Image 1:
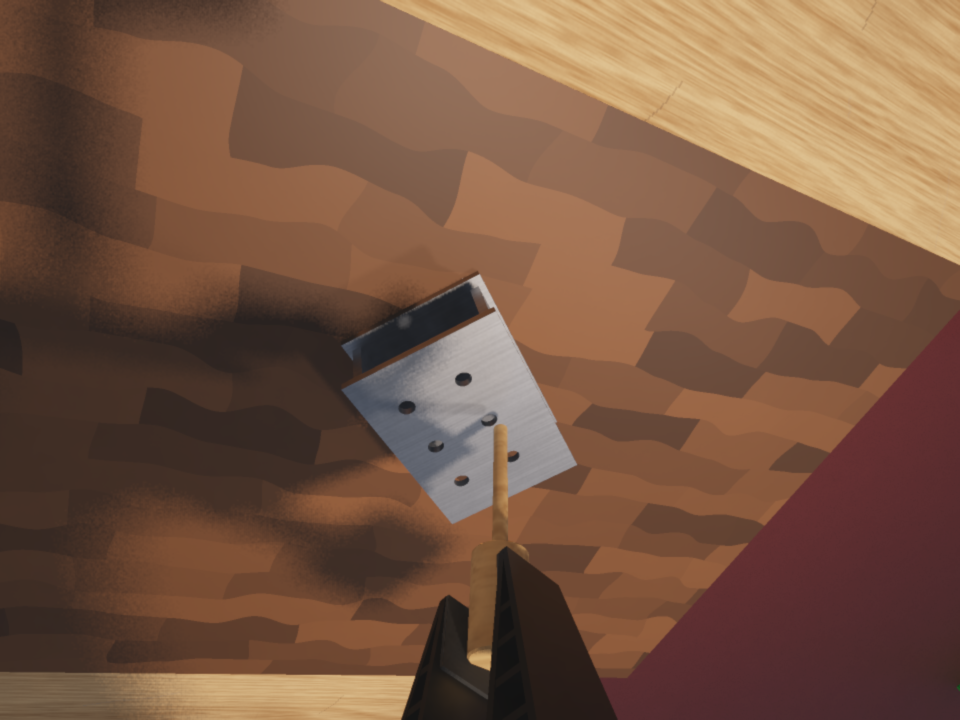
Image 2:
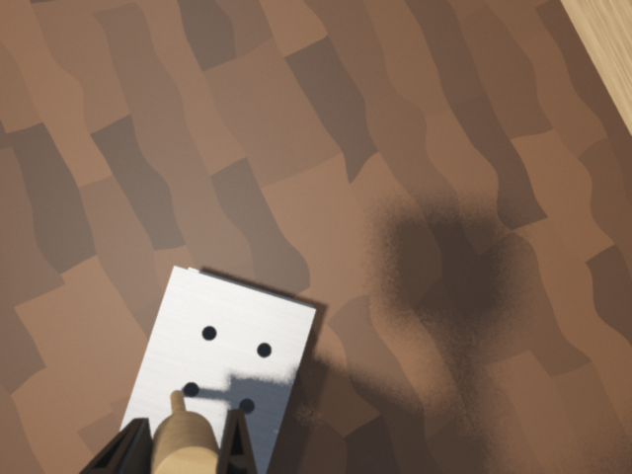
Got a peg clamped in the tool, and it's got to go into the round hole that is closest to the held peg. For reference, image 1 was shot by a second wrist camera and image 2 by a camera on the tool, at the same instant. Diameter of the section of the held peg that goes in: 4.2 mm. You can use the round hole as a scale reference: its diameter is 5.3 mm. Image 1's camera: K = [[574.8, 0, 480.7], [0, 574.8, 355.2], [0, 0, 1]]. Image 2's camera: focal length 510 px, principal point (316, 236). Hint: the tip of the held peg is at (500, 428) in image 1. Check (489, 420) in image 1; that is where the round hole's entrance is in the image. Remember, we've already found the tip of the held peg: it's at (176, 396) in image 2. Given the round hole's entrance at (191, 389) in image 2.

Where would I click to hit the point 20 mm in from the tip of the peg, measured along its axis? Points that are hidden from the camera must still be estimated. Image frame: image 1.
(500, 483)
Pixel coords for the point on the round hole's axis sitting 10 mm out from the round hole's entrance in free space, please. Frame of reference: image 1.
(496, 441)
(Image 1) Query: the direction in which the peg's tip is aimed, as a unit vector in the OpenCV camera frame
[0.03, -0.68, 0.73]
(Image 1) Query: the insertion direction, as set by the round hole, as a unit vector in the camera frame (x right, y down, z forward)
[-0.20, -0.55, 0.81]
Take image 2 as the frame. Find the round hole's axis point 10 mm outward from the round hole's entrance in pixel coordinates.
(184, 396)
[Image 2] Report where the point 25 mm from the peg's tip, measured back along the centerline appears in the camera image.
(180, 420)
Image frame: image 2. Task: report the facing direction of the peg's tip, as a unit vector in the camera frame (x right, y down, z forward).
[-0.30, 0.04, 0.95]
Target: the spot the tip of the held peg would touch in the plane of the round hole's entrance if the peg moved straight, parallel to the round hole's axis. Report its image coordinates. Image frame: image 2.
(181, 391)
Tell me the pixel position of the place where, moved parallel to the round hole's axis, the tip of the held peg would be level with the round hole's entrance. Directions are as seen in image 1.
(495, 413)
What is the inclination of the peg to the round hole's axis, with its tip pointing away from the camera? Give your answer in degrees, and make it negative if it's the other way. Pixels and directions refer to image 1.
-5
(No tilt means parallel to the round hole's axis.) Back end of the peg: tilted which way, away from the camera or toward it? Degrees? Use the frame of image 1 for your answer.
Away from the camera, 5°
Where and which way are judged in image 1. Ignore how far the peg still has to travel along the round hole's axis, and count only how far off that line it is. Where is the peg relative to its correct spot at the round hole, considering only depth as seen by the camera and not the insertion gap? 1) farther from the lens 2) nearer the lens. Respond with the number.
2
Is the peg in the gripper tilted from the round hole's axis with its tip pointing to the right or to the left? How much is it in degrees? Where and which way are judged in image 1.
15° right
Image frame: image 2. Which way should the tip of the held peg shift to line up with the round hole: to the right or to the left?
right
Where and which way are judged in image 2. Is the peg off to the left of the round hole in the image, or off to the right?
It's off to the left.
